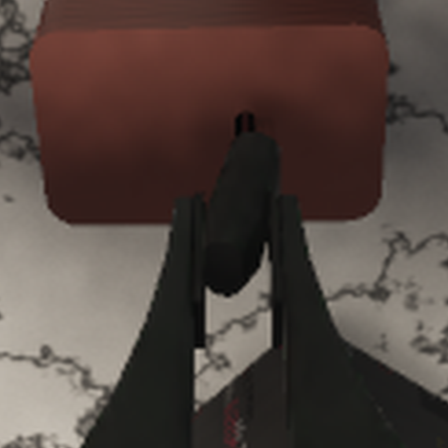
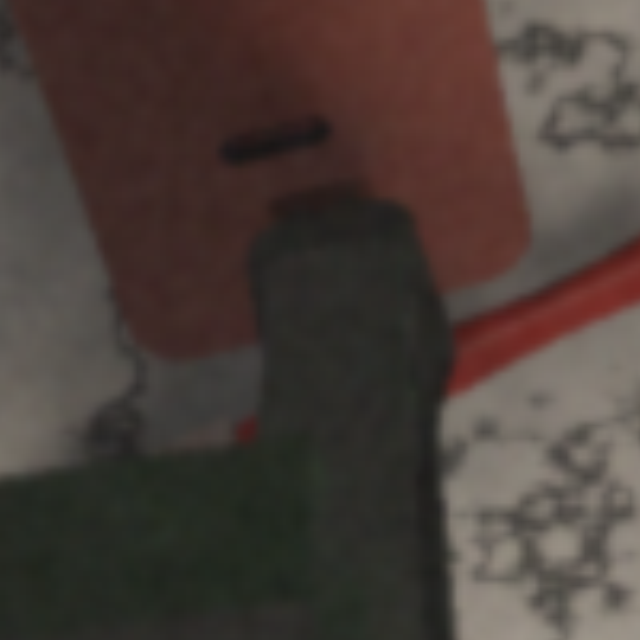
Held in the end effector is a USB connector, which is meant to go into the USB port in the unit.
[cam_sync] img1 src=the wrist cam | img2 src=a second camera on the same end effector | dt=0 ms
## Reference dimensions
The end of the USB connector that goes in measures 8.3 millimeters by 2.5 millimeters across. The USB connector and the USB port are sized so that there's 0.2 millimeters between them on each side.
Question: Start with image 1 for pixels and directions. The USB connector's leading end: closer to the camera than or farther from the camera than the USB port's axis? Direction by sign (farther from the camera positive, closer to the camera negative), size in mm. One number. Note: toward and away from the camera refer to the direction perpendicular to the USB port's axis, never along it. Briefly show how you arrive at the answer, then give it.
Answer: Image 1: tip at [266, 141], USB port at [245, 137]
Image 2: tip at [319, 199], USB port at [275, 141]
Let g be the gap along the axis, d the offset away from image 1's camera, and s the offset to the right in image 1
s ≈ 2.8 mm
In image 1 it looks 0.6 mm out along the axis: 0.54 g + 0.84 d - 0.01 s = 0.6
In image 2 it looks 2.2 mm across the axis (right is positive): -1.0 d + 0.08 s = 2.2
Solving: g = 4.2 mm, d = -2.0 mm
So: -2.0
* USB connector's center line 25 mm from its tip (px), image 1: [228, 252]
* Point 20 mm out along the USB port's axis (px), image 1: [248, 224]
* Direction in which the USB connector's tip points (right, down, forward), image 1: [0.20, -0.41, 0.89]
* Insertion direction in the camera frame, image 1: [-0.01, -0.43, 0.90]
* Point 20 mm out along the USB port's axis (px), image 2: [316, 330]
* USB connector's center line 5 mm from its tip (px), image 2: [327, 232]
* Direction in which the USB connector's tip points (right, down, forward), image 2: [-0.13, -0.35, 0.93]
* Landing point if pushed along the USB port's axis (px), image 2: [310, 161]
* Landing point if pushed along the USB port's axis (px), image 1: [265, 124]
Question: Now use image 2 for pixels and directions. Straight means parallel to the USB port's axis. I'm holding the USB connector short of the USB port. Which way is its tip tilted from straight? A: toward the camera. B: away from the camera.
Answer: B
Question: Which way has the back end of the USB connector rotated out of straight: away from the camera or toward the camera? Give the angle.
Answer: Toward the camera, 12°
